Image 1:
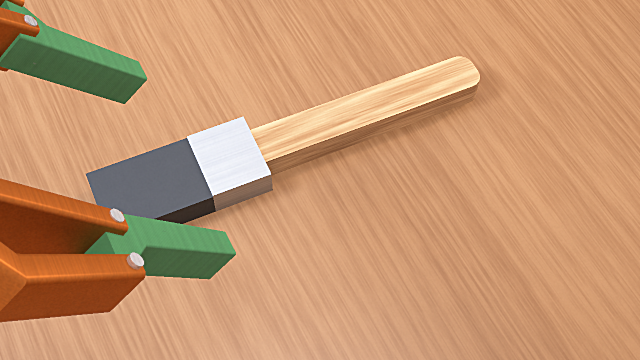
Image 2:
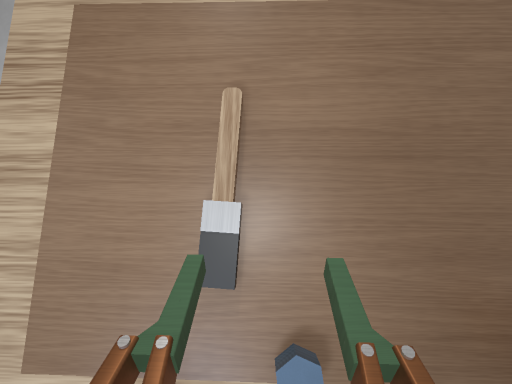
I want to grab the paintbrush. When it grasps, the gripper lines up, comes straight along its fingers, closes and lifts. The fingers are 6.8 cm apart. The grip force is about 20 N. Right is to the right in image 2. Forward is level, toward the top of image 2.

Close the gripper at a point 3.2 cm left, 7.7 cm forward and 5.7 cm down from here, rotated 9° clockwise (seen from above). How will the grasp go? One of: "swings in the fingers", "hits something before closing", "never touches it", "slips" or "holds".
never touches it
